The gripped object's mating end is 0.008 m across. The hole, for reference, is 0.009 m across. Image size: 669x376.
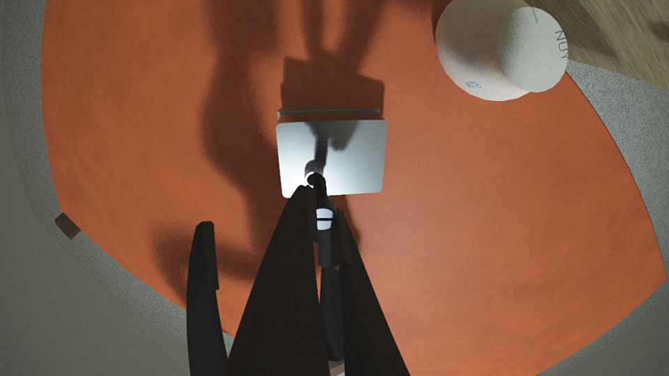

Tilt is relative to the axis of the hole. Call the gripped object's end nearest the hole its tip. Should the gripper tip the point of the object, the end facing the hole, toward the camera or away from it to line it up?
Away from it

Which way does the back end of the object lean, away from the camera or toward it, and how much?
Away from the camera, 2.7 degrees.
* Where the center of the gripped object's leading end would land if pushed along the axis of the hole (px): (319, 178)
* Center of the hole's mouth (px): (314, 179)
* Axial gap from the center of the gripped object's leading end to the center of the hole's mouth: 2.3 mm
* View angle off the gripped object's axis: 32.3 degrees
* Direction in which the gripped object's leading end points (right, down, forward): [-0.08, -0.56, 0.83]
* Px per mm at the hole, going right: 1.7

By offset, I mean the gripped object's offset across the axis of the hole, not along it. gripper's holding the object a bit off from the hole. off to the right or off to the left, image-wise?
to the right

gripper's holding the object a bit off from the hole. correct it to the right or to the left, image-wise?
to the left

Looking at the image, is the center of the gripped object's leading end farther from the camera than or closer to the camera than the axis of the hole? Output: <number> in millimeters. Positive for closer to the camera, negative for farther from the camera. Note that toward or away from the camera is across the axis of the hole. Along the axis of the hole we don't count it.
0.3
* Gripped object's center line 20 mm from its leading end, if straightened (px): (321, 199)
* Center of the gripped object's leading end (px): (319, 180)
